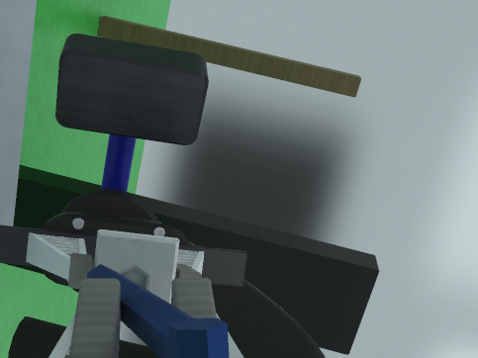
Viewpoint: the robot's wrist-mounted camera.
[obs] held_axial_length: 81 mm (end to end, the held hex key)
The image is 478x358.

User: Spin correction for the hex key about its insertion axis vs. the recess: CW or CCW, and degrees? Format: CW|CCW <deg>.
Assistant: CW 11
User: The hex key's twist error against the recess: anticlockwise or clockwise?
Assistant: The twist error is anticlockwise.
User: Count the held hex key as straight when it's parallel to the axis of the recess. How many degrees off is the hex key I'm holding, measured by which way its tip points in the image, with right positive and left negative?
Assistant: -13°
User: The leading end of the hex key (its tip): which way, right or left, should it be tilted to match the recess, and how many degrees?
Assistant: Right, 13°
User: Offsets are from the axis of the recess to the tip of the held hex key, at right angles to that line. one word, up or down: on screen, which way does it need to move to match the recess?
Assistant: down
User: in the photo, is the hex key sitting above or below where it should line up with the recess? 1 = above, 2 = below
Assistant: 1
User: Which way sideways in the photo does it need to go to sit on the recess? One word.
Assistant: right
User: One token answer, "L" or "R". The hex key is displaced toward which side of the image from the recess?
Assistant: L
